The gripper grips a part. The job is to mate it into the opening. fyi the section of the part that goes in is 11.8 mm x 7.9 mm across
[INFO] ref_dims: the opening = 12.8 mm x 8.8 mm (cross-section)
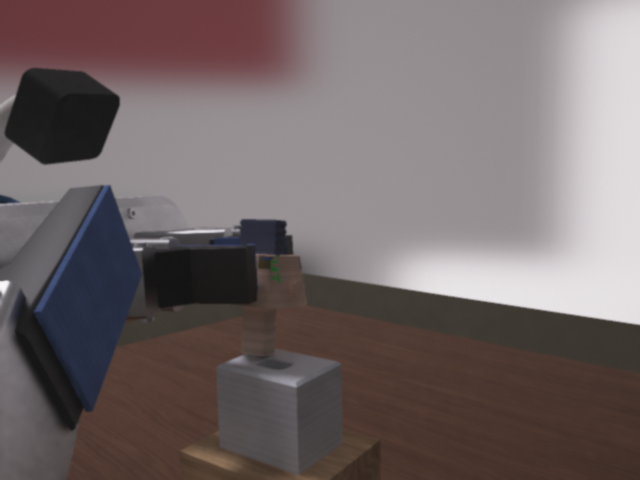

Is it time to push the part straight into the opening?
Not yet. Swing the part's rear end 4° left and 7° toward the camera, pivoting on its leading end. Roll it 6° clockwise, as seen from its rear end. Shift the part 6.0 mm right and 9.7 mm toward the camera. Then slide it straight in.
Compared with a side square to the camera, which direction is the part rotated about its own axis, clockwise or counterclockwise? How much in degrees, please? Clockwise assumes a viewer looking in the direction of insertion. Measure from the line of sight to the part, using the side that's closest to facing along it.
35° clockwise
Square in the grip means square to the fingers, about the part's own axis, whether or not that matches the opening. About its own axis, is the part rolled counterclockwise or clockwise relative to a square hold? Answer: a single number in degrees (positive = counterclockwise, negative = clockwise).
-9
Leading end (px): (257, 353)
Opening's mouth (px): (274, 363)
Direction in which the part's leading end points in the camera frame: [-0.04, 1.00, -0.01]
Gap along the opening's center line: 0.9 mm
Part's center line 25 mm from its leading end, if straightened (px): (255, 287)
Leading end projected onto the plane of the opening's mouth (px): (257, 355)
